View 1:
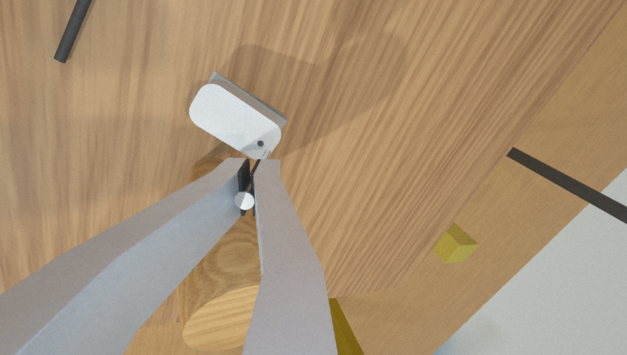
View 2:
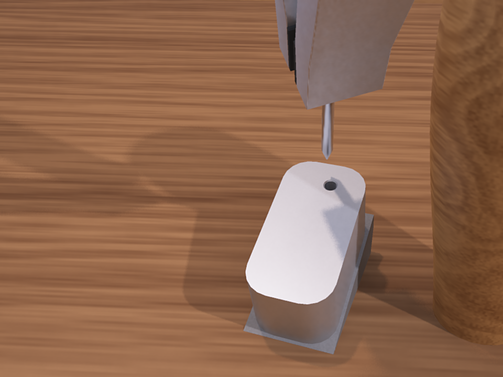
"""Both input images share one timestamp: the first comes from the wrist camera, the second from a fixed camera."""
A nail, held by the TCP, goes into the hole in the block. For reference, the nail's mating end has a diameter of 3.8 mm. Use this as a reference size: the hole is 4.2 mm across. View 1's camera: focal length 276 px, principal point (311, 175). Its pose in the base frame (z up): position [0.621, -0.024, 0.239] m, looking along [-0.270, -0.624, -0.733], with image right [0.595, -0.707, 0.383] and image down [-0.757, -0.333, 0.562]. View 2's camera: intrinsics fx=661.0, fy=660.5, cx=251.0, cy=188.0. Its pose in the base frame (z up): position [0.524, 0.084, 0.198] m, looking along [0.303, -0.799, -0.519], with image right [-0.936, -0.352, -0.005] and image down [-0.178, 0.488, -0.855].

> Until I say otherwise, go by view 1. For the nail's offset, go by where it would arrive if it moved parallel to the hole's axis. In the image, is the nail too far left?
No
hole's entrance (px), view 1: (260, 143)
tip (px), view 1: (269, 148)
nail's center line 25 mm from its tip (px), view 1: (262, 163)
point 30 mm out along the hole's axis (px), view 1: (258, 160)
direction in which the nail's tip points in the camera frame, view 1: [0.02, -0.42, 0.91]
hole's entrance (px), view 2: (330, 185)
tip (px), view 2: (326, 158)
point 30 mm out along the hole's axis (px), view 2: (327, 122)
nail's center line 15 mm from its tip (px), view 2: (327, 132)
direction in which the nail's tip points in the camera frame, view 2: [0.08, 0.53, 0.84]
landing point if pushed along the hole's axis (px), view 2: (327, 172)
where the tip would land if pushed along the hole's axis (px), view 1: (269, 145)
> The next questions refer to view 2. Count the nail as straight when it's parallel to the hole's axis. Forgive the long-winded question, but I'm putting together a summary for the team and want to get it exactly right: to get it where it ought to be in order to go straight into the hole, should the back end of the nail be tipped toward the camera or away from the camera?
Away
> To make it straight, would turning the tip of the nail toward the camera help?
Yes
